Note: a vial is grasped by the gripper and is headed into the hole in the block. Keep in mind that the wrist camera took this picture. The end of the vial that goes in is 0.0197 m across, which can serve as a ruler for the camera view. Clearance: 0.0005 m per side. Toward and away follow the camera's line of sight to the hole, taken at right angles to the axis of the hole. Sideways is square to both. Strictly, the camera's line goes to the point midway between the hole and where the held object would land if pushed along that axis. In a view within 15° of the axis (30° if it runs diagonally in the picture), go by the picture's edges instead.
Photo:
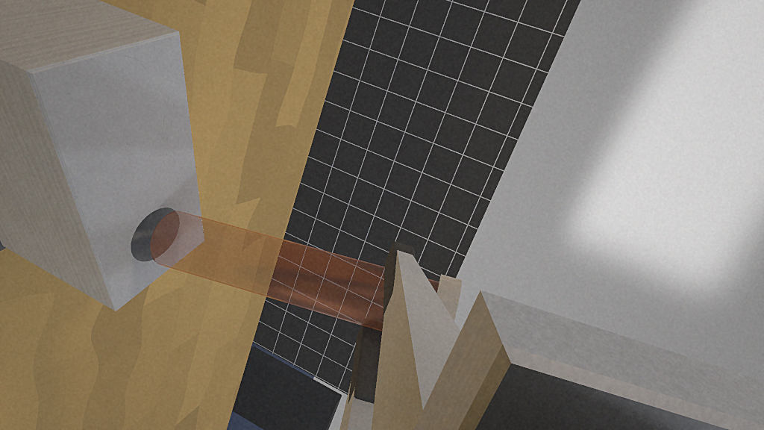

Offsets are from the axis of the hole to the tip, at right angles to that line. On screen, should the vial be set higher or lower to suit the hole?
lower
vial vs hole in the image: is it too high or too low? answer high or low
high
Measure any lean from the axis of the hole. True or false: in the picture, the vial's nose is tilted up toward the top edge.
False
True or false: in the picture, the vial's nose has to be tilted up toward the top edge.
True
